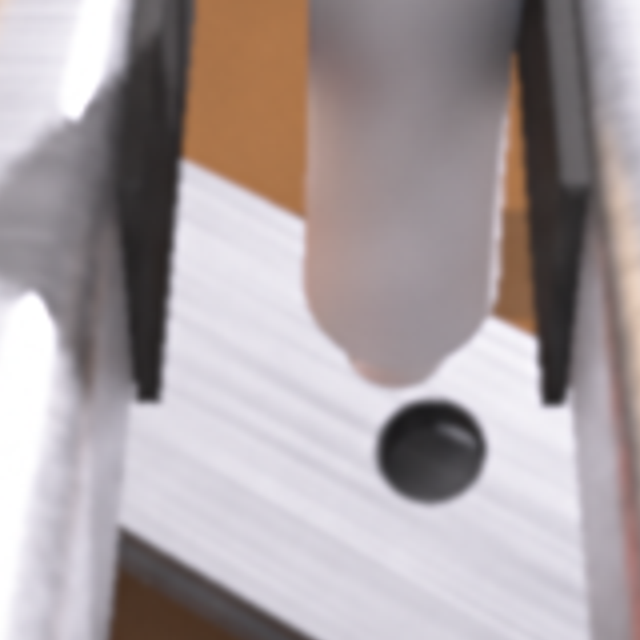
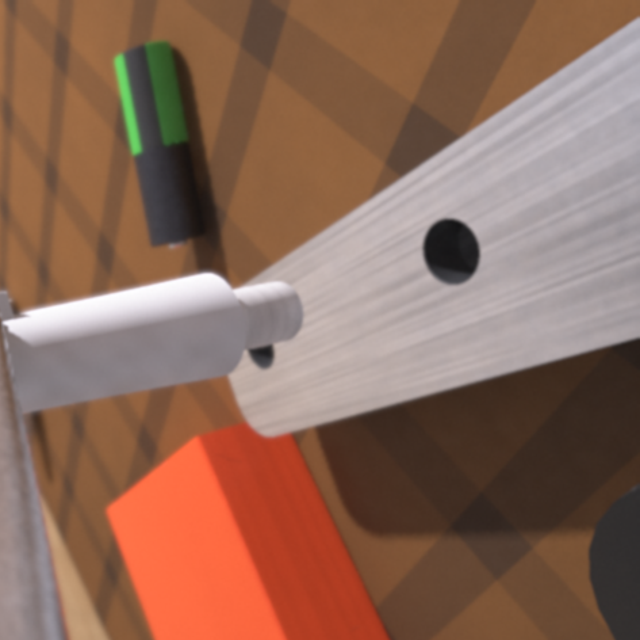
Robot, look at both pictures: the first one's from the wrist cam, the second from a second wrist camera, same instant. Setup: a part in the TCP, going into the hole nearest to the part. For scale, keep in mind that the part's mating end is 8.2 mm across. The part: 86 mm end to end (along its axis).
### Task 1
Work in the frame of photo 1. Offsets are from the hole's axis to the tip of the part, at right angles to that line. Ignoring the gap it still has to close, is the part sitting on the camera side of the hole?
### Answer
Yes
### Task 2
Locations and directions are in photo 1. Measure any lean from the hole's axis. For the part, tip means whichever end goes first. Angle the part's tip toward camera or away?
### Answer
toward
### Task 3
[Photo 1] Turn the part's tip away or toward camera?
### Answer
toward
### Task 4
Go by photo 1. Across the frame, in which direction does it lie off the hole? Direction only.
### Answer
left
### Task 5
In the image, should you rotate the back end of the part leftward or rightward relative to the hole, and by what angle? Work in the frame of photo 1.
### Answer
Leftward, 6°
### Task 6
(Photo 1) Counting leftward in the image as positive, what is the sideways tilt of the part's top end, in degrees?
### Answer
-6°
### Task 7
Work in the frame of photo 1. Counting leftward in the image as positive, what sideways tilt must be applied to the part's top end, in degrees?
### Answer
6°
